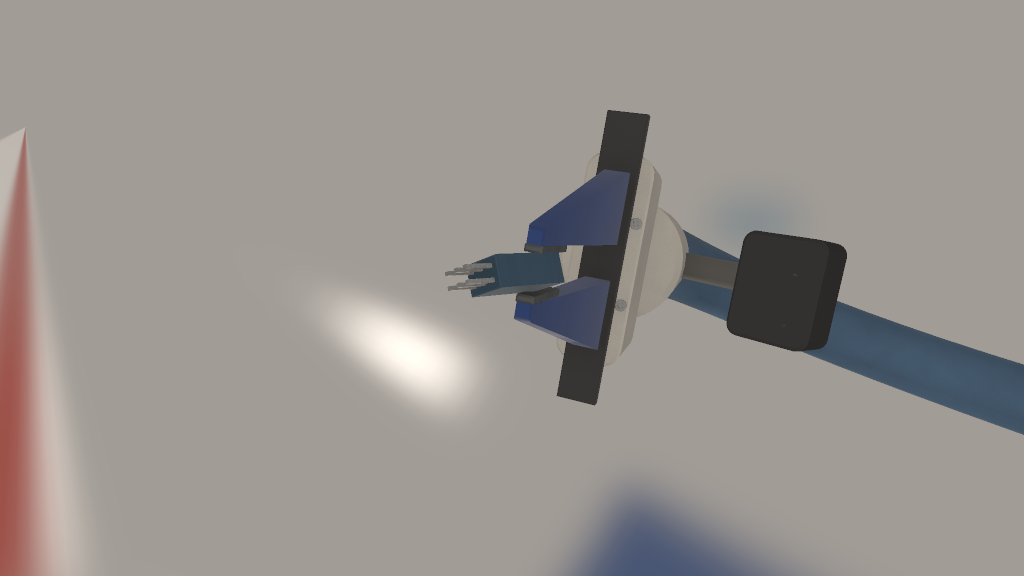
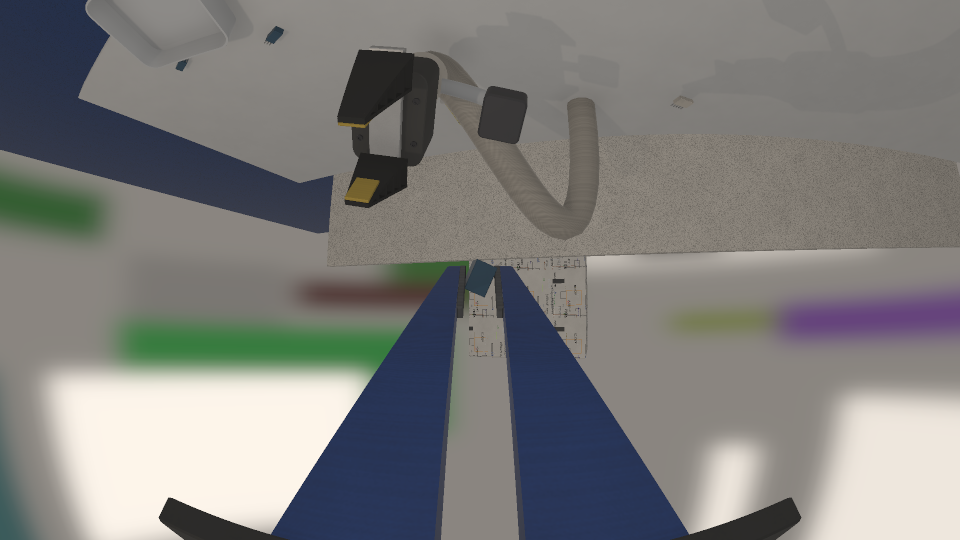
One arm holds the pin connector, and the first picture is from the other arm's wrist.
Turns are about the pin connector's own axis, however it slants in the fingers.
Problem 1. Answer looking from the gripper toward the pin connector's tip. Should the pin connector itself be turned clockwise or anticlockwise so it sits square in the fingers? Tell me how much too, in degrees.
24.0 degrees anticlockwise
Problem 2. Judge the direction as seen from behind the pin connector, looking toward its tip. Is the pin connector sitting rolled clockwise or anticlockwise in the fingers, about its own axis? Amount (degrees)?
24.0 degrees clockwise
